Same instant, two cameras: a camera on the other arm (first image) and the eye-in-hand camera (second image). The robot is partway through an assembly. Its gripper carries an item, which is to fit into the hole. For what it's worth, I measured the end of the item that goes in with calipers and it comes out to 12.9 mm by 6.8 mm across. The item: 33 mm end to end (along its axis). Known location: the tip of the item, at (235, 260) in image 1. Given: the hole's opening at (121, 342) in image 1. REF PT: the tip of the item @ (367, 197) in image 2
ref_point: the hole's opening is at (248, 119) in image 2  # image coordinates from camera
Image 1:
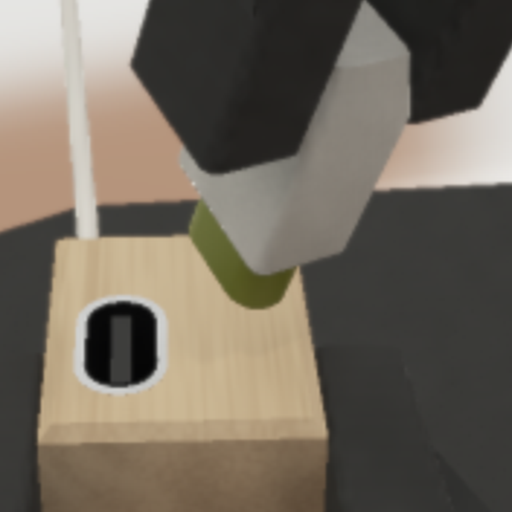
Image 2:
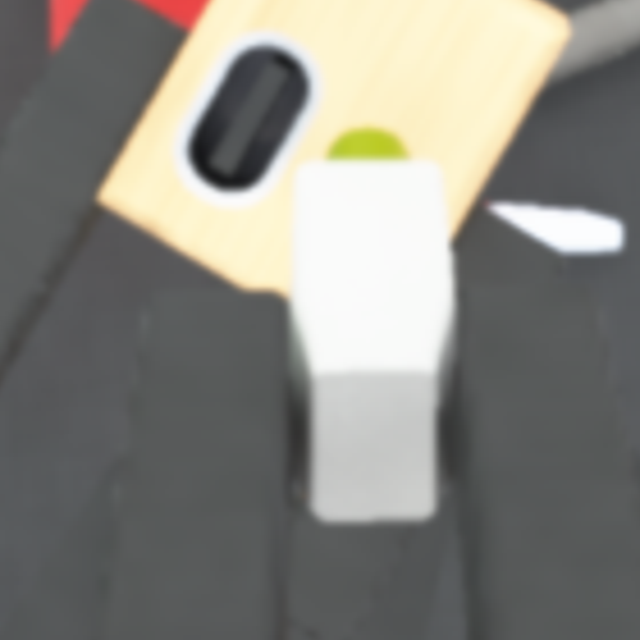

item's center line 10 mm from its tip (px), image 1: (263, 195)
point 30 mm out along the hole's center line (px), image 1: (112, 93)
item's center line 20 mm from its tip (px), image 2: (371, 333)
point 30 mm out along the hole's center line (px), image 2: (190, 179)
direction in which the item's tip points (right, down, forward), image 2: [-0.03, -0.32, 0.95]
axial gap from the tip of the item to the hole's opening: 9 mm
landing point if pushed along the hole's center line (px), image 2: (376, 177)
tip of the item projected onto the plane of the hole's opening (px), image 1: (234, 332)
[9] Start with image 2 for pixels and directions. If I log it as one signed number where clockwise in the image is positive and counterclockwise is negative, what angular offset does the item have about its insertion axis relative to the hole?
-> -29.6°
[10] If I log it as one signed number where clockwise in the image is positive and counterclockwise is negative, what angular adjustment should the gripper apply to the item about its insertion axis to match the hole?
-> 29.6°
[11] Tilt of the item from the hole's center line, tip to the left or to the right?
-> left
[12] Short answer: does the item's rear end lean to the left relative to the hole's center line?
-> no
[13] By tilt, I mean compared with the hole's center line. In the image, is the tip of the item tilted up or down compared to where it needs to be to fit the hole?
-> up
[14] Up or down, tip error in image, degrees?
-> Up 18.6°
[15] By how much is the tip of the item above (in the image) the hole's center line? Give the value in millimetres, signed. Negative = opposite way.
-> -5
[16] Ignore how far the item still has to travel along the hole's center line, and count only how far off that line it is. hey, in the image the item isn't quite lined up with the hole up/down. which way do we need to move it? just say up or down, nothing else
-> up
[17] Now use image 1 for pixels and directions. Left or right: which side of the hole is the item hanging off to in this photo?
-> right
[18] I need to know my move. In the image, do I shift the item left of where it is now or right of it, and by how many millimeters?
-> Left of it, 12 mm
